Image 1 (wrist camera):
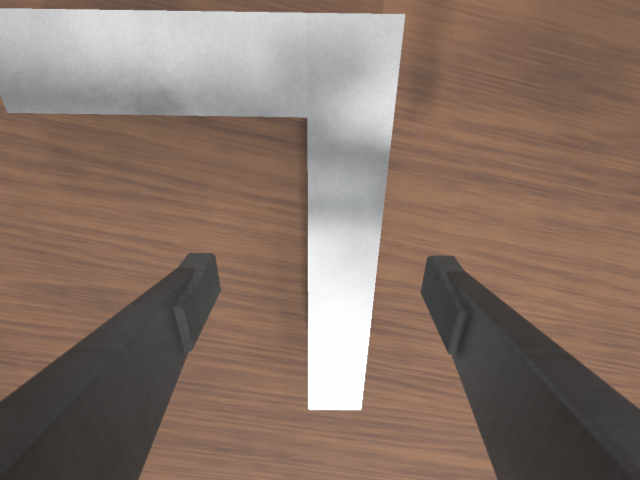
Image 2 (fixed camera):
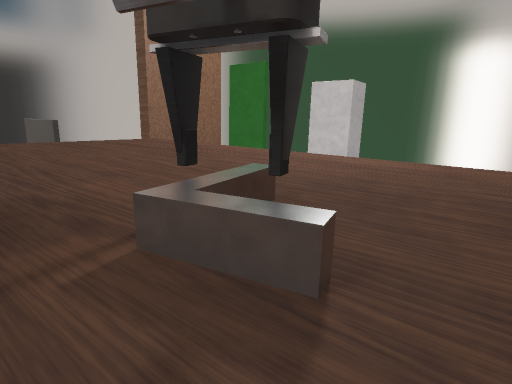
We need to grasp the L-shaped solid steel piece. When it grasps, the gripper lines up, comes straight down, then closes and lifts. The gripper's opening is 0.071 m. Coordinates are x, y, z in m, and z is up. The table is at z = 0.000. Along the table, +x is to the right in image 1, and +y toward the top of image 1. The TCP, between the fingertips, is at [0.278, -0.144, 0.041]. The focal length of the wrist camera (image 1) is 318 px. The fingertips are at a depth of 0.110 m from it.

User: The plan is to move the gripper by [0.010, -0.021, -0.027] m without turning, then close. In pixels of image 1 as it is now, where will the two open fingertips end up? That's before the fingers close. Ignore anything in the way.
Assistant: [265, 279] and [422, 281]

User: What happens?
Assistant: It swings in the fingers, since they grip too far from its center of mass.
